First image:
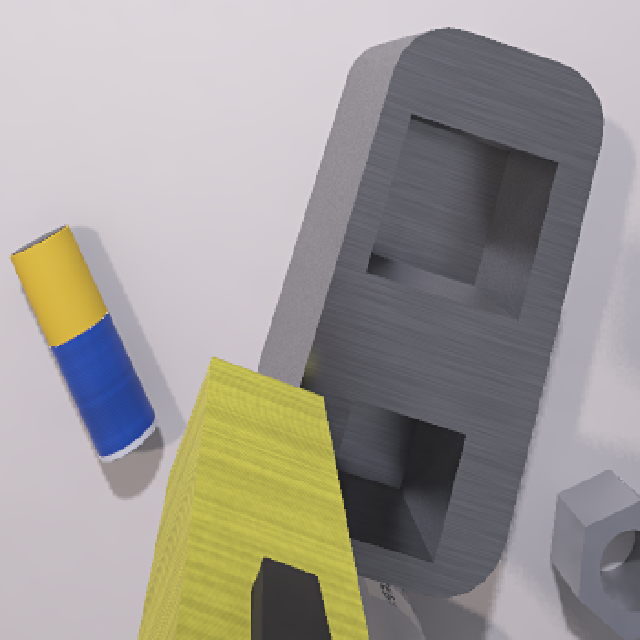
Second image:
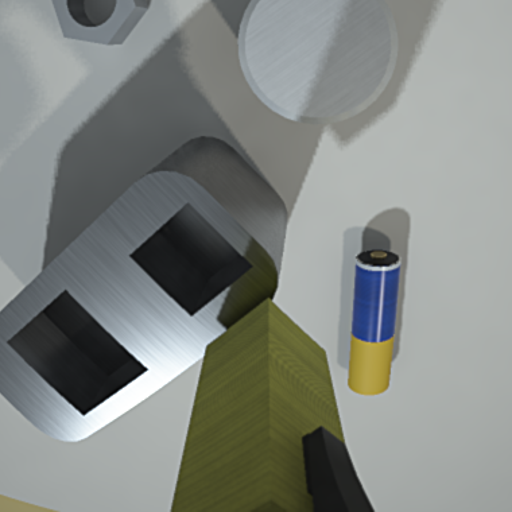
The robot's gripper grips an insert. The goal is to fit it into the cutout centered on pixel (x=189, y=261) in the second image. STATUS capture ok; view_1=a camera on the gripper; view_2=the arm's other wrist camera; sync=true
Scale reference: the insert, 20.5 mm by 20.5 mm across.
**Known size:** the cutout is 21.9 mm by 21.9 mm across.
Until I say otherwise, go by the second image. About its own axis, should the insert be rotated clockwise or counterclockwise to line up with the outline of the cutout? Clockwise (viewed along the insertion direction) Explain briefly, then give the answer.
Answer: Across its leading end, its midline runs from [236, 369] to [295, 325]
Matched to the cutout, that would run from [237, 370] to [294, 324]
So it's rolled about 2° clockwise
=> Counterclockwise

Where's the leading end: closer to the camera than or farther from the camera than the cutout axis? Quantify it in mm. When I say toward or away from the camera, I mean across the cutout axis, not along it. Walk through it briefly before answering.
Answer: The second image: leading end at [265, 348], cutout at [189, 261]
The first image: leading end at [246, 432], cutout at [393, 480]
Let g be the gap along the axis, d the offset away from the second image's camera, and s the offset to the right in the second image
s ≈ 24.1 mm
In the second image it looks 10.5 mm out along the axis: 0.44 g + 0.88 d - 0.18 s = 10.5
In the first image it looks -16.2 mm out along the axis: 0.5 g - 0.84 d - 0.21 s = -16.2
Solving: g = 3.3 mm, d = 15.2 mm
=> 15.2 mm farther

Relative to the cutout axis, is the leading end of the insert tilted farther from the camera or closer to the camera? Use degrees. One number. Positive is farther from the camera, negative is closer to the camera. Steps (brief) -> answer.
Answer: Leading end at [265, 348]
50 mm back along its center line: [266, 482]
If it were straight, that would be at [241, 490]
The difference has a component of 13.2 px closer to the camera
At about 3.84 px/mm, that's 13.2 / 3.84 = 3.4 mm
Its tail end leans asin(3.4 / 50) = 4° that way, so its leading end points farther from the camera
=> 4

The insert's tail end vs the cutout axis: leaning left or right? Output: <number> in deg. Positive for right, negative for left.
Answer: 4
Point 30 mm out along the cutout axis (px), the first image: [448, 604]
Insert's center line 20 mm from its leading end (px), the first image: [245, 513]
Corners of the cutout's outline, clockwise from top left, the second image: [128, 255], [188, 201], [253, 266], [191, 316]
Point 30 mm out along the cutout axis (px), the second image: [156, 319]
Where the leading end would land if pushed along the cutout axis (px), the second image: [266, 342]
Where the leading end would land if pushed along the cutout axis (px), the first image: [246, 423]

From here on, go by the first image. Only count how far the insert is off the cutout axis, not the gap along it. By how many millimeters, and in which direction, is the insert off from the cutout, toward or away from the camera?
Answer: 17.5 mm toward the camera
